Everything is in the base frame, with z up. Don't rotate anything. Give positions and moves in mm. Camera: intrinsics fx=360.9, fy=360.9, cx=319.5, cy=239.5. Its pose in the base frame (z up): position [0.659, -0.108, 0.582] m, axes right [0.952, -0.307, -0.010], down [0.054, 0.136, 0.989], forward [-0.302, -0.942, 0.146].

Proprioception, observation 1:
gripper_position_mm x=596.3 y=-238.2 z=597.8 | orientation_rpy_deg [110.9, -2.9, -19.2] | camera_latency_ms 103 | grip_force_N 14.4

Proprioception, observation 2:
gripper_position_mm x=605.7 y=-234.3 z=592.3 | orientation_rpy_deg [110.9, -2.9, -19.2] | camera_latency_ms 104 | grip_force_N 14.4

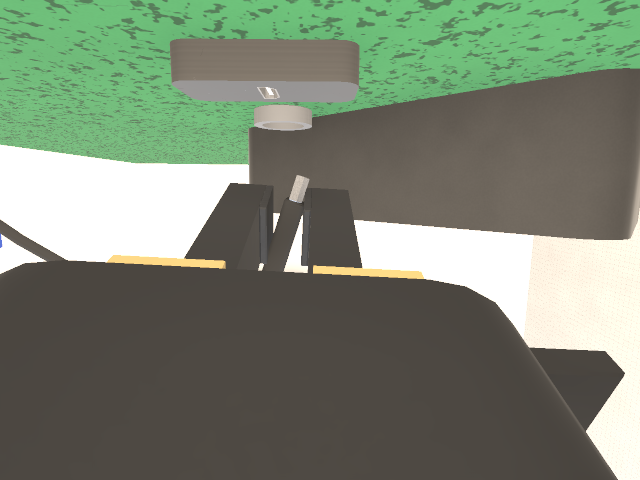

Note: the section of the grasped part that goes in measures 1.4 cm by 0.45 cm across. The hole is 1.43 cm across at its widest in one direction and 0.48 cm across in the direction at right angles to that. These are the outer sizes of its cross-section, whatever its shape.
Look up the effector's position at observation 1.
x=596.3 y=-238.2 z=597.8
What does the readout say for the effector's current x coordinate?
605.7
